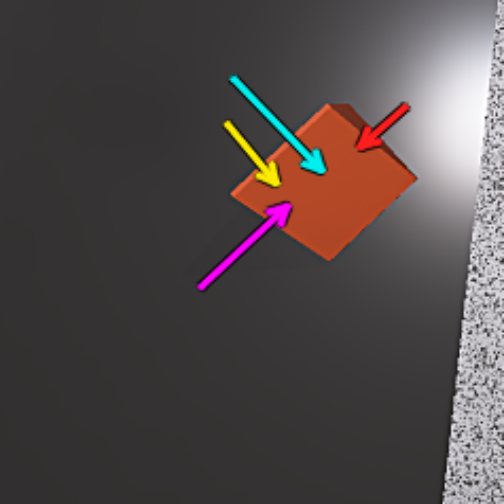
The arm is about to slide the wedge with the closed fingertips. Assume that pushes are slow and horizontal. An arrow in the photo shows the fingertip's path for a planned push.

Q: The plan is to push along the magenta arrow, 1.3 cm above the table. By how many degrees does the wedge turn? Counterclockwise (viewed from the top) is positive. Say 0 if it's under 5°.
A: 0
